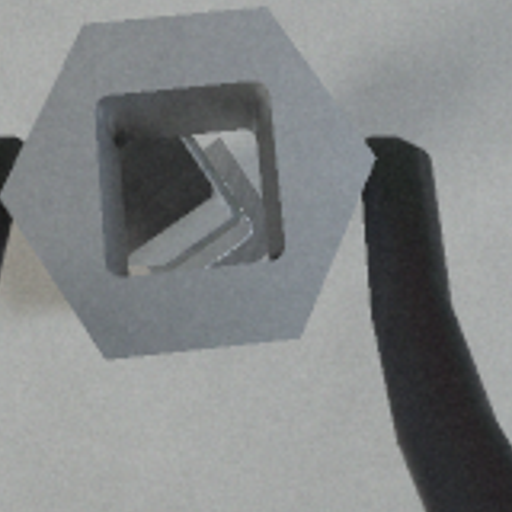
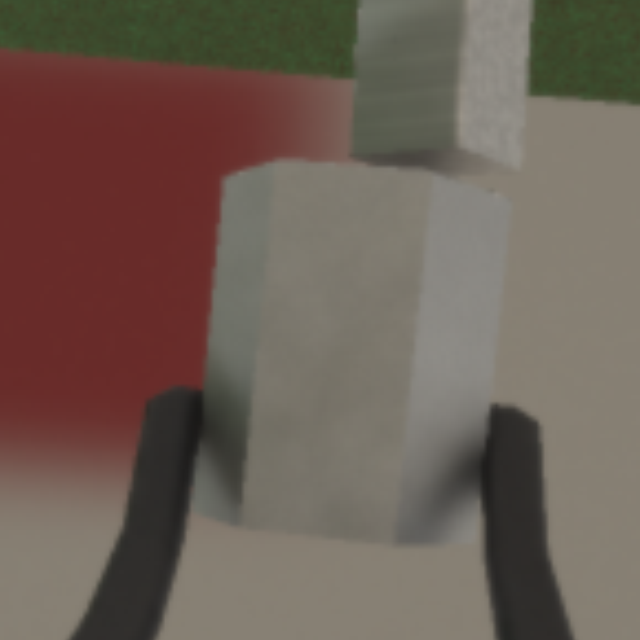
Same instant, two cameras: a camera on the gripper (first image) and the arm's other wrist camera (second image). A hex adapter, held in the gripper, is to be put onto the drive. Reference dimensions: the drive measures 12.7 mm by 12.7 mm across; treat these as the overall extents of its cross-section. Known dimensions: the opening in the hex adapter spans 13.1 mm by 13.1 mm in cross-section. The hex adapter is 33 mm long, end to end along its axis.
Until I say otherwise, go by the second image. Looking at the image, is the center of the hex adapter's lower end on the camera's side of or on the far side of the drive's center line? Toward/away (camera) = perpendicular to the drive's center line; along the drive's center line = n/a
Camera's side
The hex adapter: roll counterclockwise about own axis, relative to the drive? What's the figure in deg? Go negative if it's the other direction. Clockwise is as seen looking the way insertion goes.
-29
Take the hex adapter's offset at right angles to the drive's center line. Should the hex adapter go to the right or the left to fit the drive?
It should go to the right.
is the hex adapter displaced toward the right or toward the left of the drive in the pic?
toward the left
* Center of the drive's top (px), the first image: [126, 175]
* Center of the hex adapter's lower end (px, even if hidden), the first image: [193, 205]
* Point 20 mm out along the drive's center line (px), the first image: [104, 162]
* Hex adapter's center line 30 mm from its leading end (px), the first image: [189, 180]
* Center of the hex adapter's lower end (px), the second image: [366, 186]
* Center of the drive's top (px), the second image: [435, 164]
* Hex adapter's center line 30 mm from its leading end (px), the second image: [334, 493]
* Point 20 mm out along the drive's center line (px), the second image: [423, 367]
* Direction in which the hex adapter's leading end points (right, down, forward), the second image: [0.10, -0.99, -0.05]
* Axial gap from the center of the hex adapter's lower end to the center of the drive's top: 3.0 mm
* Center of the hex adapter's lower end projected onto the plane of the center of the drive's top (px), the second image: [368, 155]
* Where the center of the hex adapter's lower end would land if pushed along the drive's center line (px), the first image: [195, 206]
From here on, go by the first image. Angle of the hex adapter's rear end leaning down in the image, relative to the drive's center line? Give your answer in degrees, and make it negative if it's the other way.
-1
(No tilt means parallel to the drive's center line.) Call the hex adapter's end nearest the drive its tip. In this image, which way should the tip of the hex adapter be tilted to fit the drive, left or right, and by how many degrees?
Right, 2 degrees
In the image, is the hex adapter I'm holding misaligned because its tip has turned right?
No
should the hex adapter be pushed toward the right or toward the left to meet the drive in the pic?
toward the left
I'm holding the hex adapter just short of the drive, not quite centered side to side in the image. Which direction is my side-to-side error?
Rightward.
